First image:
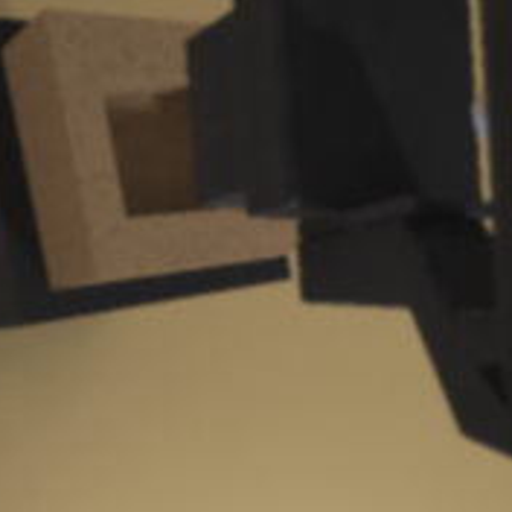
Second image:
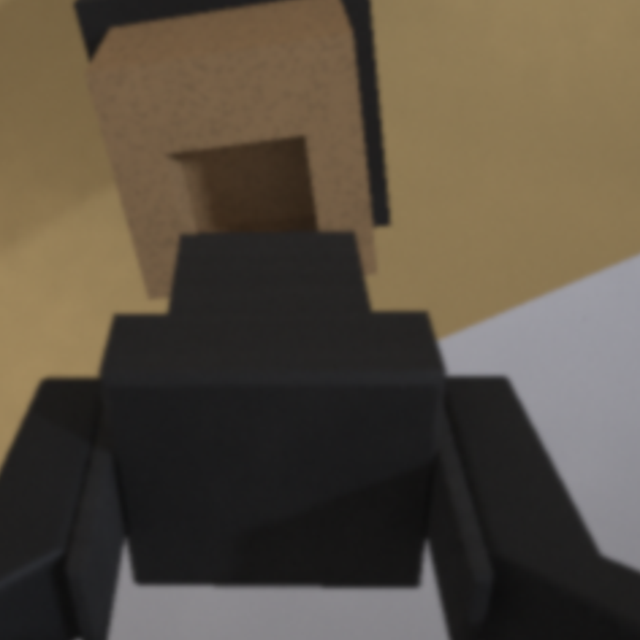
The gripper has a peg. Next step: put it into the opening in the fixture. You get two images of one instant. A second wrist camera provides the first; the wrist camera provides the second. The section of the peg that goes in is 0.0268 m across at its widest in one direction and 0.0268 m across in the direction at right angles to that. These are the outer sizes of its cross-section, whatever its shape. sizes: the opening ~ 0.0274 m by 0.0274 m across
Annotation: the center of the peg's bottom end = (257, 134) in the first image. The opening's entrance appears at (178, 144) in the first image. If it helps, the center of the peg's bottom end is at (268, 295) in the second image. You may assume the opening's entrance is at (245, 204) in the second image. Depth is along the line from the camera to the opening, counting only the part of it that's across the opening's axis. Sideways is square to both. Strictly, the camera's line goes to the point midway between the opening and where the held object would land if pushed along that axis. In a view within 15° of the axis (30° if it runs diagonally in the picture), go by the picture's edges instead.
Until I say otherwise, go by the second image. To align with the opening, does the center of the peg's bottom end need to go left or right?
Left
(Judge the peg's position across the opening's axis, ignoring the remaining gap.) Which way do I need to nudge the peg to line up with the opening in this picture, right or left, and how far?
Left, 4 mm
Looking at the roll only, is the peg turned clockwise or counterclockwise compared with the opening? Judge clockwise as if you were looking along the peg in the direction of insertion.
Clockwise
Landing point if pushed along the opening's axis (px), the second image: (266, 201)
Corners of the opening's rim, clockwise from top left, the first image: (97, 72), (225, 77), (248, 206), (126, 218)
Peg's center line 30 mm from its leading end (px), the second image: (272, 453)
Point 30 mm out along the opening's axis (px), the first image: (257, 108)
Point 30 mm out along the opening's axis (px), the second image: (243, 304)
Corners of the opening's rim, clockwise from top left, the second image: (164, 154), (305, 135), (321, 251), (191, 266)
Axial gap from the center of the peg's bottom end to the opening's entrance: 29 mm
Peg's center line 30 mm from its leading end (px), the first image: (366, 90)
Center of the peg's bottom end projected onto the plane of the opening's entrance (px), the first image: (182, 165)
